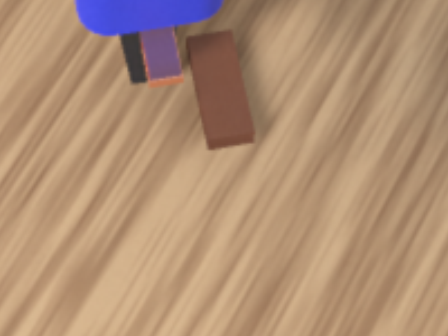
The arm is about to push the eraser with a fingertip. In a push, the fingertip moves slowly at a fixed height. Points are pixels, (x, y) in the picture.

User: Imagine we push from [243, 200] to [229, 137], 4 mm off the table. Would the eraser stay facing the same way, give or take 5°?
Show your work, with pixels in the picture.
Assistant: In the picture, it goes mostly up.
The center of mass is at [219, 89].
The push's line passes through the center of mass.
Pushing up, through the center of mass, slides it with almost no turn.
Answer: Yes.
